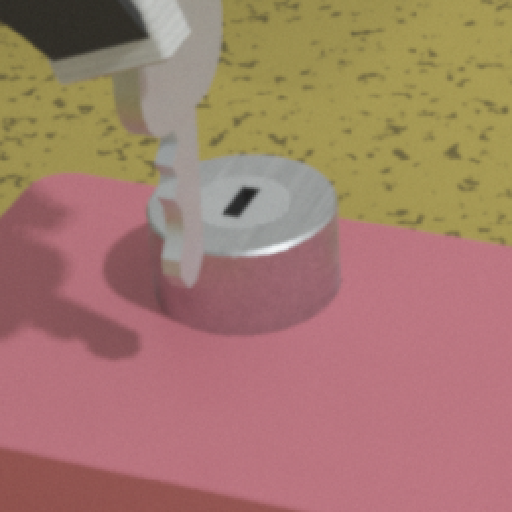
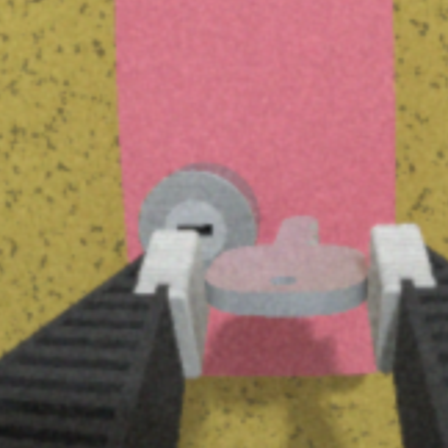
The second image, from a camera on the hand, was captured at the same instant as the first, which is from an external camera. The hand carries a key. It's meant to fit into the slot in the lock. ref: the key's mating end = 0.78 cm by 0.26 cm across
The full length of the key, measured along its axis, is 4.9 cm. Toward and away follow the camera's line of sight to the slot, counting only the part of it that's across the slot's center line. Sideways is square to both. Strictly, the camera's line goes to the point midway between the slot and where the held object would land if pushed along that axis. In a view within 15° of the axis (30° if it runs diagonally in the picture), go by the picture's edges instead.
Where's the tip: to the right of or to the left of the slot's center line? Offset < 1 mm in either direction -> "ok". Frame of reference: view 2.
right
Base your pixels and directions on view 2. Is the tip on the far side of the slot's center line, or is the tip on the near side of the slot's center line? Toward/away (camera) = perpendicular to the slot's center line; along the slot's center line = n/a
near side
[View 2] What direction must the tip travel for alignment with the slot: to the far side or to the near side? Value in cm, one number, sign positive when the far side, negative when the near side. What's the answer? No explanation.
1.18
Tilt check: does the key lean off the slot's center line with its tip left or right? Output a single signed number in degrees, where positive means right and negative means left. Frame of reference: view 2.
2.6
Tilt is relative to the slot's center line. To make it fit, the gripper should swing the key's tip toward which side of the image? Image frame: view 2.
Left
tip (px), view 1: (184, 282)
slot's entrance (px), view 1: (241, 201)
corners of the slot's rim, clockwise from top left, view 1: (243, 186), (261, 189), (239, 218), (220, 214)
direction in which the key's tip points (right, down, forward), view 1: [0.04, 0.82, 0.57]
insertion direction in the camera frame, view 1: [0.06, 0.80, 0.60]
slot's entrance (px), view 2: (195, 230)
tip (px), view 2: (303, 221)
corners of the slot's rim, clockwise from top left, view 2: (177, 224), (212, 224), (213, 236), (178, 236)
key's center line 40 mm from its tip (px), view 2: (286, 283)
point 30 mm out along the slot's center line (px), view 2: (164, 273)
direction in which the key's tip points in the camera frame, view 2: [0.07, -0.10, 0.99]
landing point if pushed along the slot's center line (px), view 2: (303, 219)
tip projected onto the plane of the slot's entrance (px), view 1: (185, 295)
